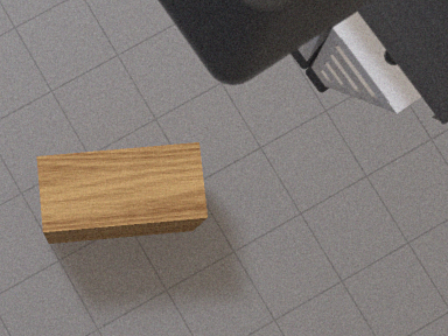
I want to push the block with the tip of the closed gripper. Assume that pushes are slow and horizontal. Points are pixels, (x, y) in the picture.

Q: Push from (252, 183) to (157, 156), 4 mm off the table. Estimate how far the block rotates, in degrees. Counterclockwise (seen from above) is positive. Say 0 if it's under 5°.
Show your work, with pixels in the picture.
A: In the picture, it goes mostly left.
The center of mass is at (119, 196). Projected to the push's height, it's at (118, 202).
The push's line passes above the center of mass.
Pushing left, above the center of mass, turns it counterclockwise.
Answer: 32
